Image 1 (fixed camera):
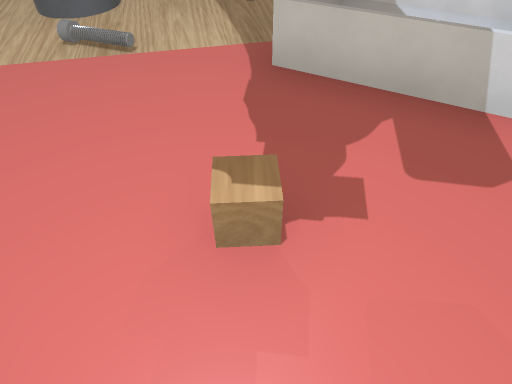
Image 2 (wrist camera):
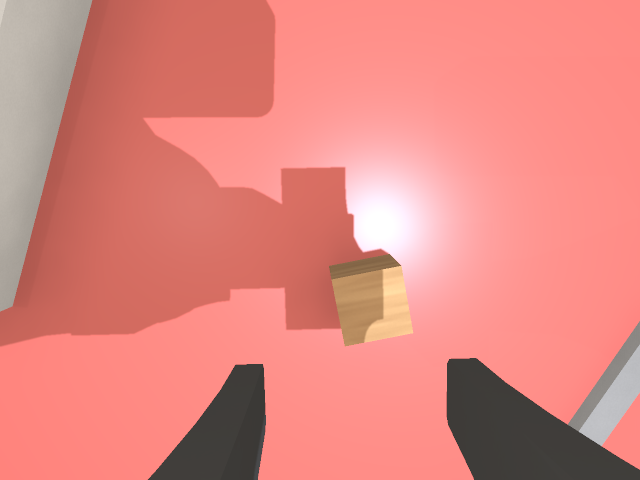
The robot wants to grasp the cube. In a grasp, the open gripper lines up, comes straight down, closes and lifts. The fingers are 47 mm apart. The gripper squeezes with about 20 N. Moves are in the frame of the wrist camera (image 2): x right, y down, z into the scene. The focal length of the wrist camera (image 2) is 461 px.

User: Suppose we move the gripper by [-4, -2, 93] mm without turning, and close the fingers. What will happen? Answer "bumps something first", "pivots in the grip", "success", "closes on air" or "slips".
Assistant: bumps something first
